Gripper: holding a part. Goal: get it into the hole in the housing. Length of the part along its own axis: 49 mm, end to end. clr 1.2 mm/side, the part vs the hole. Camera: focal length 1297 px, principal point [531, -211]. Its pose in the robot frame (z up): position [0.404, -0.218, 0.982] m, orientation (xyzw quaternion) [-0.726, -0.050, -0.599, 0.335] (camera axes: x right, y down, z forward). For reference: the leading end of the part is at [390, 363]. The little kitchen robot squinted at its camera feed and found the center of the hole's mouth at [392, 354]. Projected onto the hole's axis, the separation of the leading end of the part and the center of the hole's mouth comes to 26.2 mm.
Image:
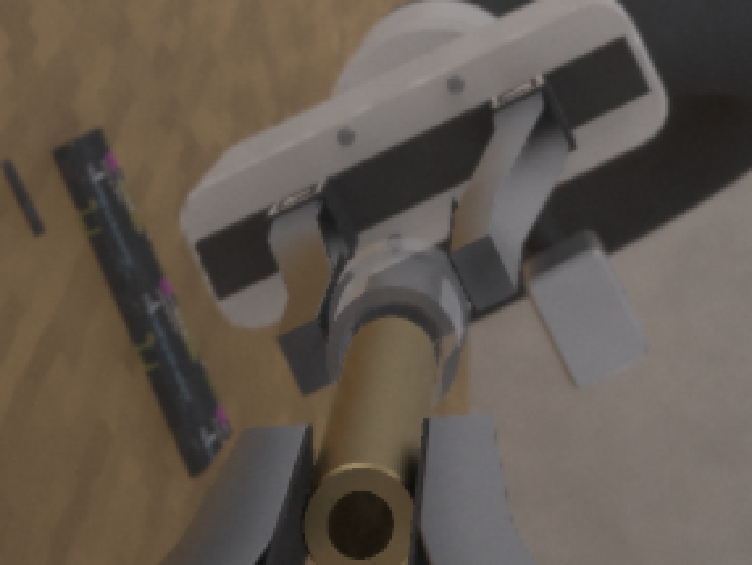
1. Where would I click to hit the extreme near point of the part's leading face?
[398, 317]
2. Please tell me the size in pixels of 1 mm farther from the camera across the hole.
5.8
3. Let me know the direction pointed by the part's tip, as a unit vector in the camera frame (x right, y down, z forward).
[-0.04, 0.05, 1.00]
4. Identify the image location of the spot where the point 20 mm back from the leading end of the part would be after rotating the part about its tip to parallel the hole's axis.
[380, 418]
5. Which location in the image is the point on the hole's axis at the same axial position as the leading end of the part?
[380, 418]
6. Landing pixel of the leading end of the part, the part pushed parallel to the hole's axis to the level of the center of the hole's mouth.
[401, 304]
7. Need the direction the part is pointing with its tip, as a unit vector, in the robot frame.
[0.85, 0.52, -0.11]
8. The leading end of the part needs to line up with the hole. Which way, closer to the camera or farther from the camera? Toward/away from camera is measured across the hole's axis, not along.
farther
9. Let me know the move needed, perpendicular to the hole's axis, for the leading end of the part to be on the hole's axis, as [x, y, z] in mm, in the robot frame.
[3.2, -6.3, -4.9]
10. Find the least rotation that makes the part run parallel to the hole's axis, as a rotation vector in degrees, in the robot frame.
[0, 0, 0]
